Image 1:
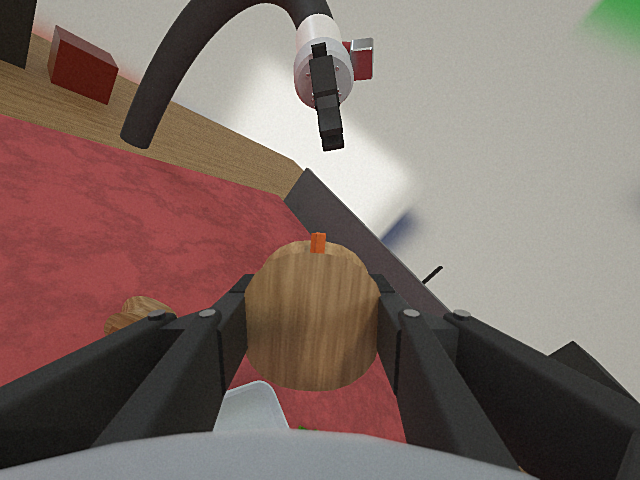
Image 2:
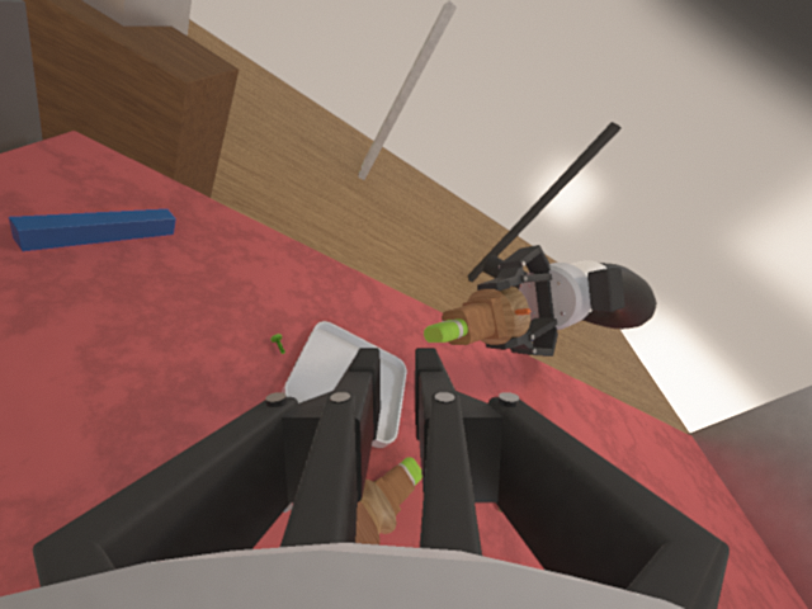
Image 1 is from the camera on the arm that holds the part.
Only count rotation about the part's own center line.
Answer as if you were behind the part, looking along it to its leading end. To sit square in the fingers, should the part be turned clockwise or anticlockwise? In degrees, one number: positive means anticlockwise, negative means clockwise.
5
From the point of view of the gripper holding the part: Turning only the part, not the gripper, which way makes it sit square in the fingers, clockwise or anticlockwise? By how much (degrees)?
anticlockwise, 5°
